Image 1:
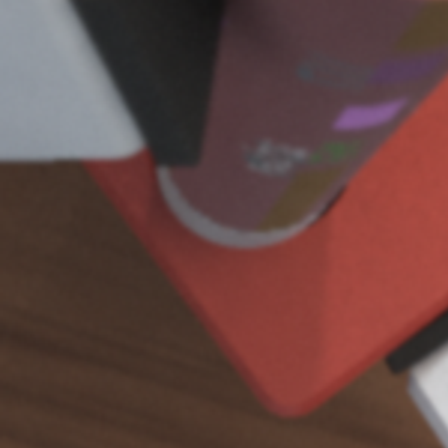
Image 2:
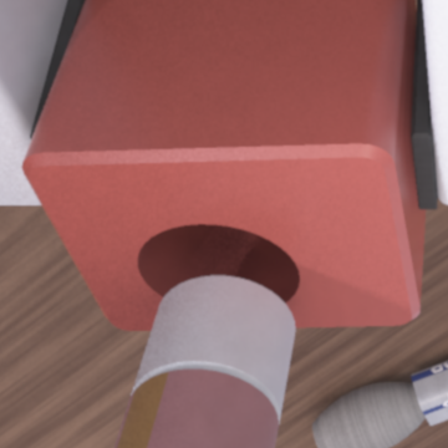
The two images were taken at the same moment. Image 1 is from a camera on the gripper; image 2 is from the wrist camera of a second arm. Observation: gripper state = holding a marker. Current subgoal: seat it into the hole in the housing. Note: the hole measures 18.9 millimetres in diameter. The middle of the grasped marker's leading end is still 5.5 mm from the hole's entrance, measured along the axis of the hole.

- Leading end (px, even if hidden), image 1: [248, 159]
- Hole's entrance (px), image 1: [254, 137]
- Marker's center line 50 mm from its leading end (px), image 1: [298, 71]
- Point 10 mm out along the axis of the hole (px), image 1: [242, 132]
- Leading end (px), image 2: [228, 318]
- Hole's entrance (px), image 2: [219, 272]
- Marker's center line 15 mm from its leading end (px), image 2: [202, 424]
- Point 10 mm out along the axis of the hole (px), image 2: [203, 347]
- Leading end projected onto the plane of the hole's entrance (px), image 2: [236, 278]
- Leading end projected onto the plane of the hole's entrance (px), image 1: [254, 161]

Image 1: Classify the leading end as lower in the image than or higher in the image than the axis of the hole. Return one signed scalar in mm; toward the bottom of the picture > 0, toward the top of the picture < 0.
2.1

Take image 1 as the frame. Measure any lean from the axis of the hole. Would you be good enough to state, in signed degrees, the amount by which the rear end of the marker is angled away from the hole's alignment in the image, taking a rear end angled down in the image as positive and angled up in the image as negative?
-5°

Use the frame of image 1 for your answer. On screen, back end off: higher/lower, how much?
Higher, 5°

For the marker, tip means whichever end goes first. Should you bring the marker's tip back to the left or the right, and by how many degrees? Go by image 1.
The right, 9°

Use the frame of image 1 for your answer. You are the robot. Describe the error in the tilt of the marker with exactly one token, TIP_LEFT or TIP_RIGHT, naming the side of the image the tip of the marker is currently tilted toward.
TIP_LEFT
